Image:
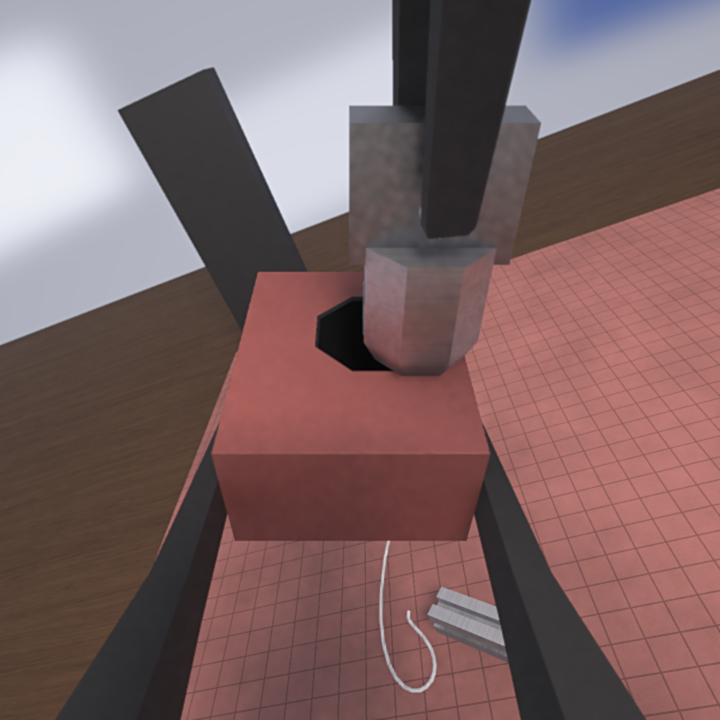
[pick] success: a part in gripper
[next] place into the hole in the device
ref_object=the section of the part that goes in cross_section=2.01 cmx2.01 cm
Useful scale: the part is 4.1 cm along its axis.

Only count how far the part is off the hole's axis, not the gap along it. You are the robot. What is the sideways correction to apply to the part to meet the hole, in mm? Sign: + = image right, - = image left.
-7.8 mm

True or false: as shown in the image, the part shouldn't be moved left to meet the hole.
False

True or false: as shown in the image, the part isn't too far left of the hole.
True

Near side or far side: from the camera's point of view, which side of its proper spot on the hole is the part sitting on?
Near side

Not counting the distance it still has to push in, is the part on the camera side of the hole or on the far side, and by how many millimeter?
On the camera side, 5.6 mm.
